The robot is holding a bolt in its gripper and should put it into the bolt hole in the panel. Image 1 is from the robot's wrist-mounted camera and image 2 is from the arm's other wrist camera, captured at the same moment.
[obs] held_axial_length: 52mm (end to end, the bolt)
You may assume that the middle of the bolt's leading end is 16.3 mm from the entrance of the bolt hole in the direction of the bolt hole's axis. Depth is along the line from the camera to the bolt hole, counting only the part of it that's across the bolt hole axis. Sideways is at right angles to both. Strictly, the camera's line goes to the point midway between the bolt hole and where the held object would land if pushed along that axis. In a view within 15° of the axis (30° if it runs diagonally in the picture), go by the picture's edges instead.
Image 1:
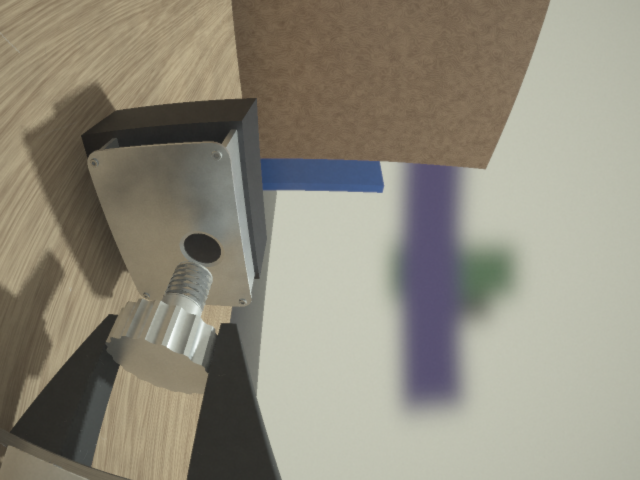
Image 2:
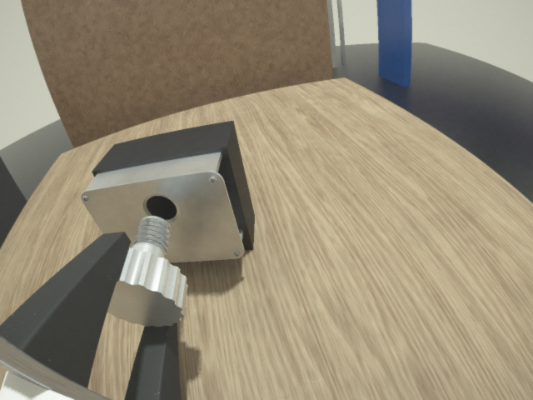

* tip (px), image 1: (194, 274)
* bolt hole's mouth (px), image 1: (201, 249)
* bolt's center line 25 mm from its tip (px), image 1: (178, 315)
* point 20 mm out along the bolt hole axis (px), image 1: (191, 277)
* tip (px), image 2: (155, 227)
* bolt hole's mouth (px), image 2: (161, 209)
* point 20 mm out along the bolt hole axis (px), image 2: (151, 232)
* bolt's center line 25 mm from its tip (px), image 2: (146, 261)
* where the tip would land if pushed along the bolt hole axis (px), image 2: (163, 208)
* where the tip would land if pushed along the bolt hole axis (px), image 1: (202, 252)

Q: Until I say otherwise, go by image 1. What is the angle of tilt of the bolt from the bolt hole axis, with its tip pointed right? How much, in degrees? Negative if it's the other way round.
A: 1

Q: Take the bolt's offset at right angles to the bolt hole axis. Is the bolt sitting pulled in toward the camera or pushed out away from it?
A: Pushed out away from the camera, 1.4 mm.

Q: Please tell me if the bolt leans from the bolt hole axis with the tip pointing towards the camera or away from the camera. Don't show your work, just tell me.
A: towards

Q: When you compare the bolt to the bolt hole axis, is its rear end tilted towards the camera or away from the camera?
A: away

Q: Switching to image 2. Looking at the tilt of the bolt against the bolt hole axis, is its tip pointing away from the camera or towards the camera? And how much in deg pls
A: 1 degree towards

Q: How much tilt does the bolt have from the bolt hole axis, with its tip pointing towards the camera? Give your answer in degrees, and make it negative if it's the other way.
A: 1
